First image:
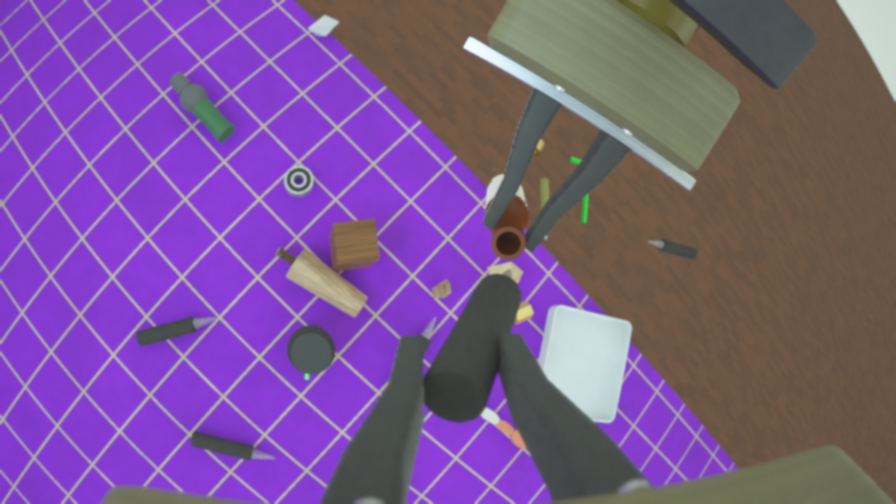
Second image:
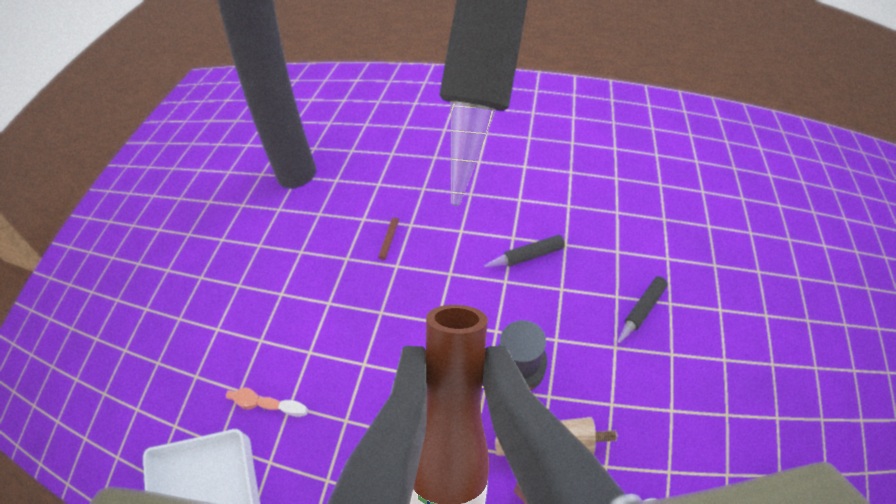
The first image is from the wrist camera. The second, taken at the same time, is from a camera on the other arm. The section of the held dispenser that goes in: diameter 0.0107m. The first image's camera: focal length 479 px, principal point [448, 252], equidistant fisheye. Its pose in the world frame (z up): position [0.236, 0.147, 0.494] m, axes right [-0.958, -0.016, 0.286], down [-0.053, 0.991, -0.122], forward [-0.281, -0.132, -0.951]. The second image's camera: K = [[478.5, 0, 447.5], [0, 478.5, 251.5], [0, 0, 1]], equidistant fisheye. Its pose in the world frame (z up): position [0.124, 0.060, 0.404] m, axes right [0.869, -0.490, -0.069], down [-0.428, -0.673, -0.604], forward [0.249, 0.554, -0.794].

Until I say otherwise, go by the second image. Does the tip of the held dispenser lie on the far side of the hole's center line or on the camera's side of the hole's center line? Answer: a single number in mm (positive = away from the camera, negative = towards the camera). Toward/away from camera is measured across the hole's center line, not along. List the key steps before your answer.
The second image: tip at [455, 204], hole at [456, 318]
The first image: tip at [508, 271], hole at [508, 243]
Let g be the gap along the axis, d the offset away from the second image's camera, and s the offset to the right in the second image
s ≈ -1.6 mm
In the second image it looks 26.8 mm out along the axis: 0.88 g + 0.47 d = 26.8
In the first image it looks -0.4 mm across the axis (right is positive): -0.64 d - 0.77 s = -0.4
Solving: g = 29.1 mm, d = 2.6 mm
Answer: 2.6

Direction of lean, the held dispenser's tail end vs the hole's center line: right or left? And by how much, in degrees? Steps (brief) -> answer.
Tip at [455, 204]
30 mm back along its center line: [477, 80]
If it were straight, that would be at [460, 77]
The difference has a component of 17.2 px right
At about 4.36 px/mm, that's 17.2 / 4.36 = 3.9 mm
Its tail end leans asin(3.9 / 30) = 7° that way, so its tip points left
Answer: Right, 7°

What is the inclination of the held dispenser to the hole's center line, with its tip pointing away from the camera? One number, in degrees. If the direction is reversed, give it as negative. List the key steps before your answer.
If it were straight, the held dispenser would be seen about 76° from end-on
It's seen about 81° from end-on
Its tail end leans 81 - 76 = 5° away from the camera, so its tip points towards the camera
Answer: -5
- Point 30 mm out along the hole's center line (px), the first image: [509, 265]
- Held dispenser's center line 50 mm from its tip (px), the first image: [484, 327]
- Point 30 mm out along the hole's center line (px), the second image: [462, 202]
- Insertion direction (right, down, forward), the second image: [-0.04, 0.94, 0.34]
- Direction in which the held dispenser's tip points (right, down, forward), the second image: [-0.17, 0.95, 0.25]
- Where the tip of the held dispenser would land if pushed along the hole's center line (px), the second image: [450, 313]
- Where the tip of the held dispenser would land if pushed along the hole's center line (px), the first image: [507, 250]

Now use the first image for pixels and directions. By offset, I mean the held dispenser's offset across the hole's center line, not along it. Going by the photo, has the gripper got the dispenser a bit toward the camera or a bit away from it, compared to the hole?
A bit away from the camera, 3.1 mm.

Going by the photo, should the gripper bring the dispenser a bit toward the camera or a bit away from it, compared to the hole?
A bit toward the camera, 3.1 mm.
